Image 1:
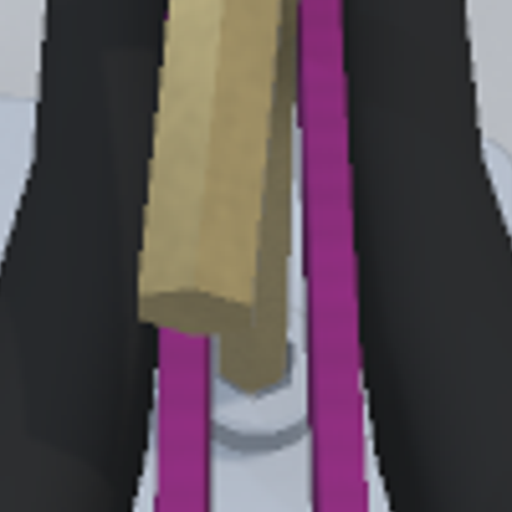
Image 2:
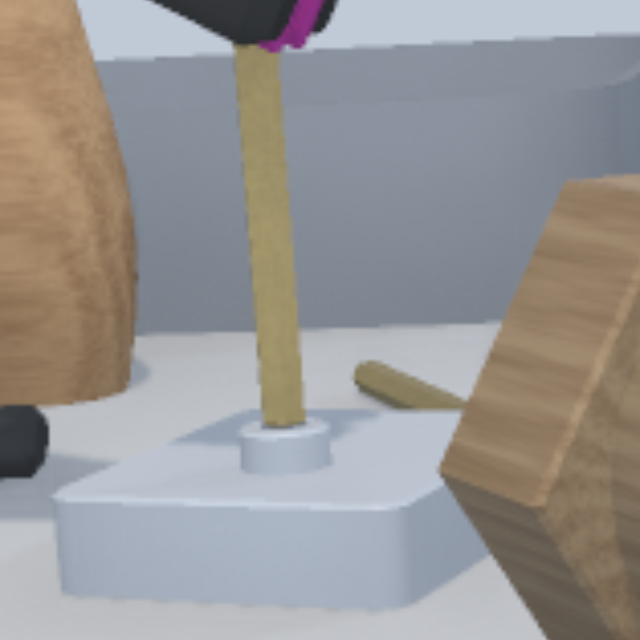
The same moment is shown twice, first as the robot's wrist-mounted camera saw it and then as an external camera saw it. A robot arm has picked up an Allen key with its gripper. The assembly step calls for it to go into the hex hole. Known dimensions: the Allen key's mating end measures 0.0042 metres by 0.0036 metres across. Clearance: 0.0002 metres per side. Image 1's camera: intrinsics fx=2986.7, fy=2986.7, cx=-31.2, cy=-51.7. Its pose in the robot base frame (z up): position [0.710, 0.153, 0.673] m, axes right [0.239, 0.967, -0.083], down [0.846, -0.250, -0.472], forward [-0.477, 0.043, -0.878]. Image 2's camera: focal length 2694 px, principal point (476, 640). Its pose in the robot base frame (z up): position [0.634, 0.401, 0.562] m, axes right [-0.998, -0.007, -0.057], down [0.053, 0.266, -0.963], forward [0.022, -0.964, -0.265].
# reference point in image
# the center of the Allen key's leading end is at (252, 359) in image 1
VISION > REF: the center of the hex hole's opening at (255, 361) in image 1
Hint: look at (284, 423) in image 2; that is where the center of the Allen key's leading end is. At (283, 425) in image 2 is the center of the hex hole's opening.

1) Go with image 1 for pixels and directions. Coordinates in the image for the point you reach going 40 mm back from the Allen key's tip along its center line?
(254, 28)
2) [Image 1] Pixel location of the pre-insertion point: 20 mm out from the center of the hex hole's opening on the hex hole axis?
(256, 216)
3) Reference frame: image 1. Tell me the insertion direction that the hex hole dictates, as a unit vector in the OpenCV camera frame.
[0.08, 0.47, 0.88]
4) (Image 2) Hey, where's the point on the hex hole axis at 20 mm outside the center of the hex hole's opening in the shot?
(265, 196)
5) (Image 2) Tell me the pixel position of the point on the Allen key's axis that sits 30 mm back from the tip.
(257, 75)
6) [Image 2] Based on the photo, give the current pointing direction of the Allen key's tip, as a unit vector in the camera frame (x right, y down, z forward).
[0.06, 0.96, 0.27]
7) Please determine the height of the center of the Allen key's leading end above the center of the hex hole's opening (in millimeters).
0.2 mm
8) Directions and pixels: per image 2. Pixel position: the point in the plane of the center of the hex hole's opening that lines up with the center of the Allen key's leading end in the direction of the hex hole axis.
(284, 424)
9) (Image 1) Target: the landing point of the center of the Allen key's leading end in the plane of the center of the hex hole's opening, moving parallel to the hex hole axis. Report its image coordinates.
(252, 360)
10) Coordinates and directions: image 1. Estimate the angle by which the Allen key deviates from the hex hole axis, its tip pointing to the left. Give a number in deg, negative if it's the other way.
0
